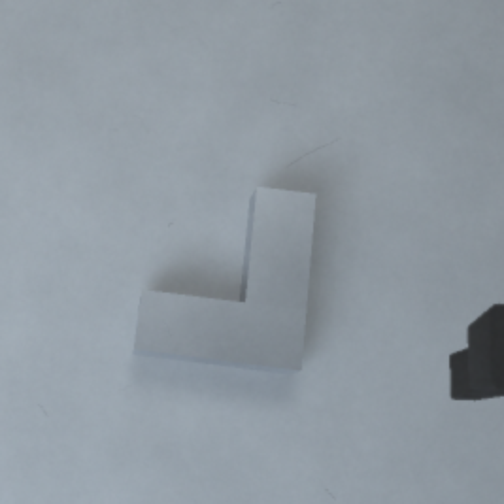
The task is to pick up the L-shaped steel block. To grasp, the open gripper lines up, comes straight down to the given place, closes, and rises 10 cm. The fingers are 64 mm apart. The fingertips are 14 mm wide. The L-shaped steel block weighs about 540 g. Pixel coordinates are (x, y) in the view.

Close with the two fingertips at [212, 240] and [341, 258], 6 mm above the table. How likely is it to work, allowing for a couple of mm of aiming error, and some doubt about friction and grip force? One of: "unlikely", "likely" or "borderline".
likely
